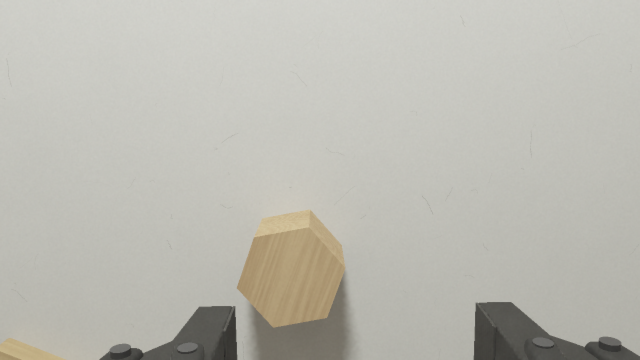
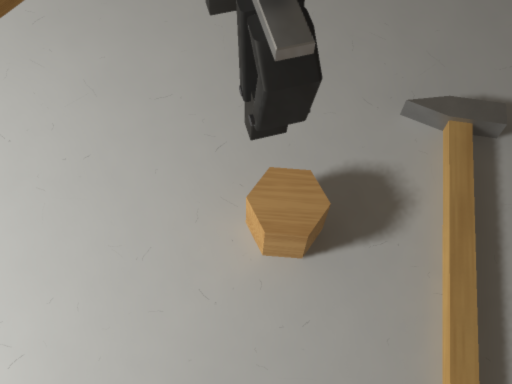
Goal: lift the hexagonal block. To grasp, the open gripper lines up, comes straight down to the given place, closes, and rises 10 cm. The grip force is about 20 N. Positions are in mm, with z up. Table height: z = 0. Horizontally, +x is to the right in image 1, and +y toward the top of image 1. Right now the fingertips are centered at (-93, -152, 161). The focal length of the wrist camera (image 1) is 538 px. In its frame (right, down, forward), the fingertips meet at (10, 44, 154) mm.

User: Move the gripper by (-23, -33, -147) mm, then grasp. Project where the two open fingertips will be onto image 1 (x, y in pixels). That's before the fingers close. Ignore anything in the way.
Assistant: (236, 274) and (356, 272)

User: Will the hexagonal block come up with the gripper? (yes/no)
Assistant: yes

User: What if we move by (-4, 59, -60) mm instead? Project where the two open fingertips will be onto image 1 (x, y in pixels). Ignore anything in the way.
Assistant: (246, 117) and (426, 114)

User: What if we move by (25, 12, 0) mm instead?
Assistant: (325, 294) and (565, 291)

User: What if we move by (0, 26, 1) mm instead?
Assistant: (233, 247) and (479, 243)

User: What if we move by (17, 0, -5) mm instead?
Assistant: (298, 327) and (528, 324)

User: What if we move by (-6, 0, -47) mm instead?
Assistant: (239, 278) and (422, 276)
